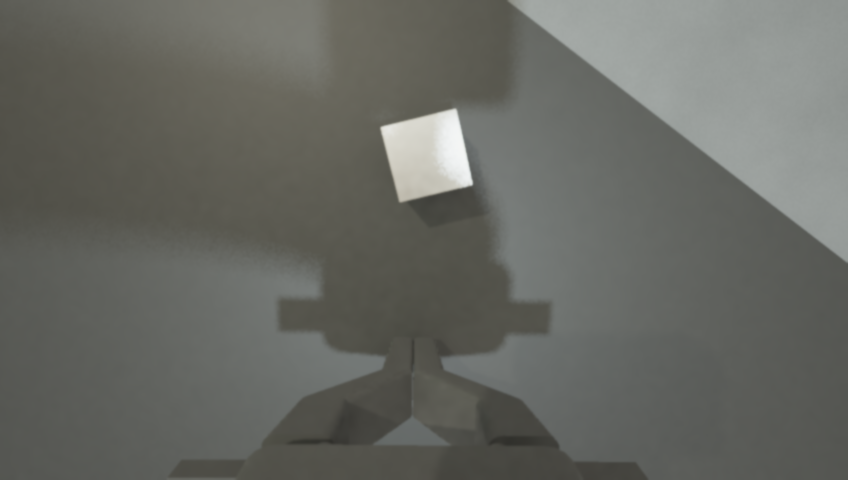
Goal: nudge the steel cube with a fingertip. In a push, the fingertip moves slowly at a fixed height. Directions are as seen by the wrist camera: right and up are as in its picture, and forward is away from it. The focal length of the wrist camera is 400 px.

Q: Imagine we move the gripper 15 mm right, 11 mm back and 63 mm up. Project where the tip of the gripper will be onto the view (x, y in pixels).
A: [458, 173]

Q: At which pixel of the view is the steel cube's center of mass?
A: [426, 157]

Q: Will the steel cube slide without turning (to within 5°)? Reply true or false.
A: false

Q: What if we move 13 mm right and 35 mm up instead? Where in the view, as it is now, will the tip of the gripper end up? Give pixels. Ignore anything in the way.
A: [449, 259]

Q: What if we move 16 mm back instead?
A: [412, 375]

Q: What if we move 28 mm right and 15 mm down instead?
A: [493, 401]

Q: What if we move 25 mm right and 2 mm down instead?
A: [483, 365]
